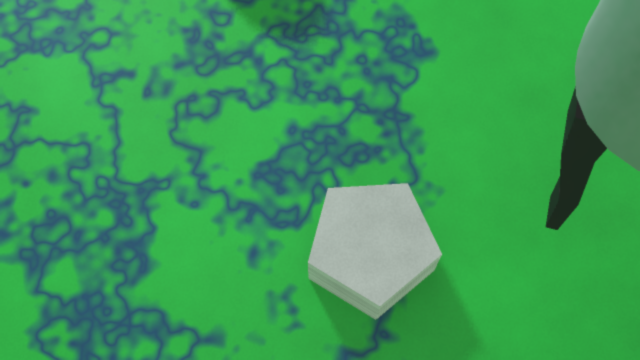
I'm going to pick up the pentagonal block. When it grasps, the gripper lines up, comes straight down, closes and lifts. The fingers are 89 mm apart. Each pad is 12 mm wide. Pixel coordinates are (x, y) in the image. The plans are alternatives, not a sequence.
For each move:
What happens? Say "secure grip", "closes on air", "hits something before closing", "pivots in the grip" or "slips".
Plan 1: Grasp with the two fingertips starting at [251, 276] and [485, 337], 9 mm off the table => slips
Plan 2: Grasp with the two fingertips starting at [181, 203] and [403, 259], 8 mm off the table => hits something before closing
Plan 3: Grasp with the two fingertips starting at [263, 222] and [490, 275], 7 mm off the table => secure grip
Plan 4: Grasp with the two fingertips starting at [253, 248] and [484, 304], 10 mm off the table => secure grip
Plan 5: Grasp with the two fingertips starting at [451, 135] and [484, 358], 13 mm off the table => closes on air
